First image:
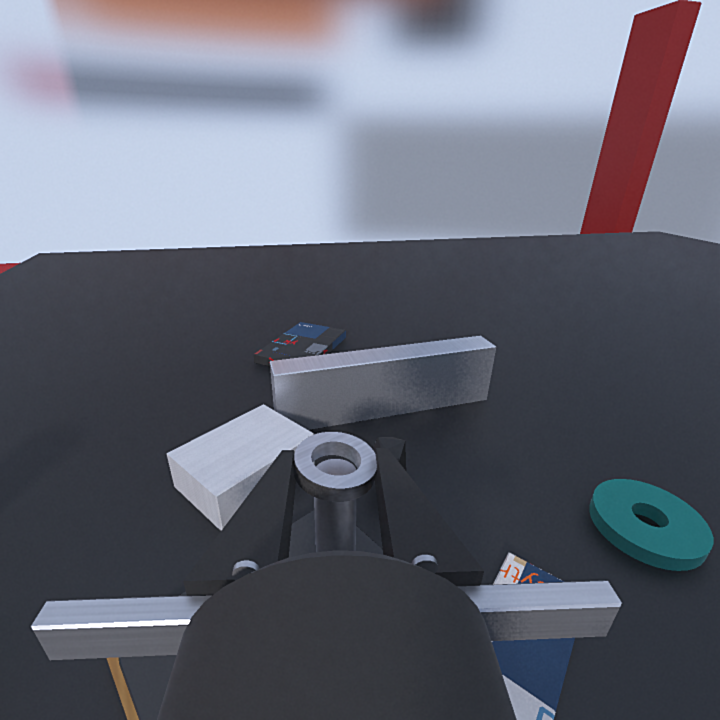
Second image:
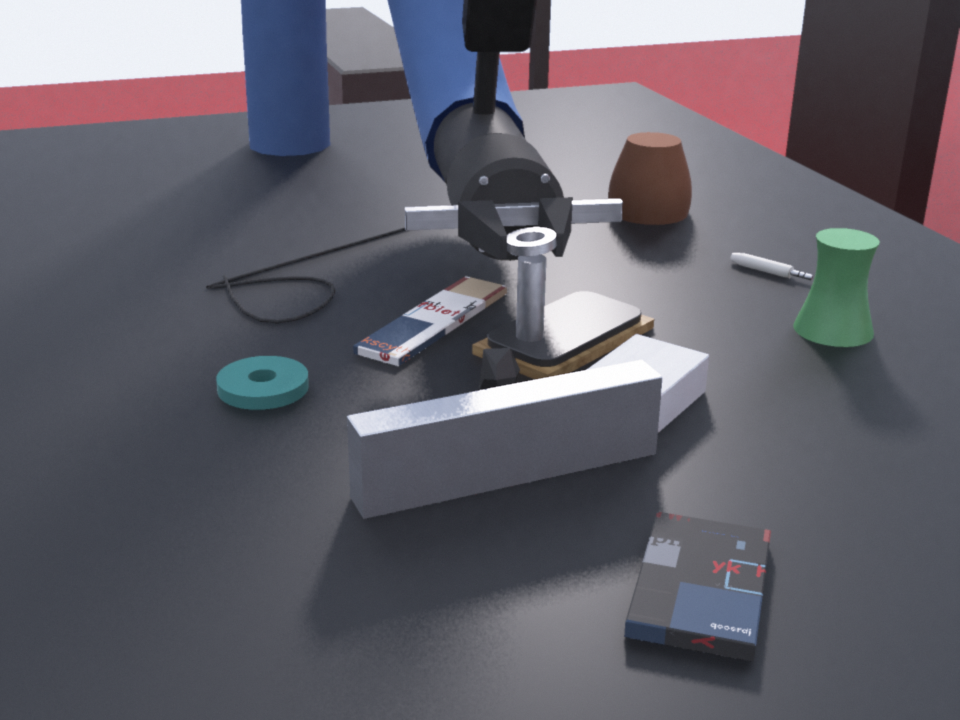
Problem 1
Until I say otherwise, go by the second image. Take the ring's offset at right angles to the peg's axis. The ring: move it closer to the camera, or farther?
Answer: Closer
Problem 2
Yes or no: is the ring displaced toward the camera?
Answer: No
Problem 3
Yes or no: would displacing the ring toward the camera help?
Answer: Yes
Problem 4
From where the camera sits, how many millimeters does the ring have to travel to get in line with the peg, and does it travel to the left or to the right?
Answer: 1 mm, to the right
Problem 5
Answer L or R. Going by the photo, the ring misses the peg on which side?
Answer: L
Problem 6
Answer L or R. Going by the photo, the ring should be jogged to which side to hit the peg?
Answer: R
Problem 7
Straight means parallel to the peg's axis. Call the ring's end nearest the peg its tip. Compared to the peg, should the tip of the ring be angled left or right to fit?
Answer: Left.
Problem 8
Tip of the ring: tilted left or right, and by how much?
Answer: Right by 7°
